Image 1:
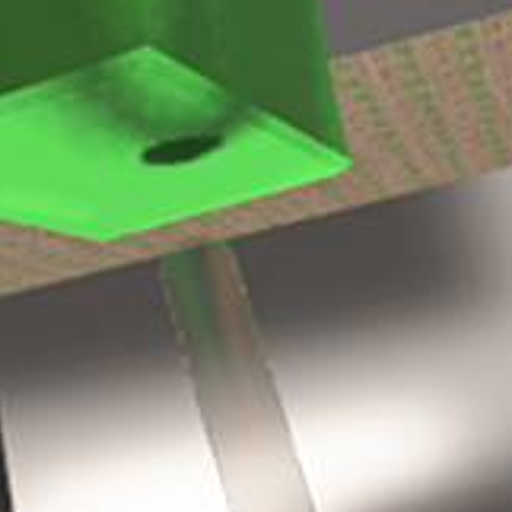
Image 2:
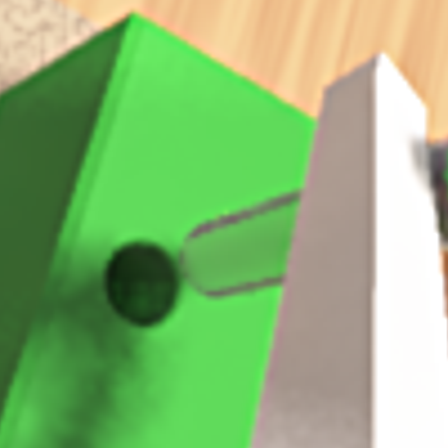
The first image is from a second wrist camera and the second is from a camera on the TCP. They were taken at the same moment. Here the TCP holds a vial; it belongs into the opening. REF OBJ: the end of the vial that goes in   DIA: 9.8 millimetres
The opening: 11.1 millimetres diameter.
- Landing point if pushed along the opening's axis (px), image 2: [156, 281]
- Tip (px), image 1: [193, 252]
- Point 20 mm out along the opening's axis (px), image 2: [231, 251]
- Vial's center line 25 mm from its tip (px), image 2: [292, 238]
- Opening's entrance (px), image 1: [182, 151]
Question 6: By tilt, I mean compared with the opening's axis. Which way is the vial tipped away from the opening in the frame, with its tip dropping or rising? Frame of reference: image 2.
rising
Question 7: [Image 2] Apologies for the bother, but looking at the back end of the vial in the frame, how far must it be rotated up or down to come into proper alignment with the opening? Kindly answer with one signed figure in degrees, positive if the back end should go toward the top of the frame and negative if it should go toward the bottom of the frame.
+2°
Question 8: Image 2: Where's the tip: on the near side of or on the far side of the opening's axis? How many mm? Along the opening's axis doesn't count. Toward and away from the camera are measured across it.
Far side, 2 mm
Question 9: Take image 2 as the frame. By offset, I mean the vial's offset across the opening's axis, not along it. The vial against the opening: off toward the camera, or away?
away
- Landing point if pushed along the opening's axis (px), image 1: [174, 156]
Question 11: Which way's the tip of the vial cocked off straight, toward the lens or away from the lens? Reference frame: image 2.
Away
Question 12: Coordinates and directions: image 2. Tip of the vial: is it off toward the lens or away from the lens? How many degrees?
Away from the lens, 16°
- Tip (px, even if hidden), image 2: [214, 260]
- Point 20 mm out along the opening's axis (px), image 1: [211, 297]
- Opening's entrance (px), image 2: [143, 283]
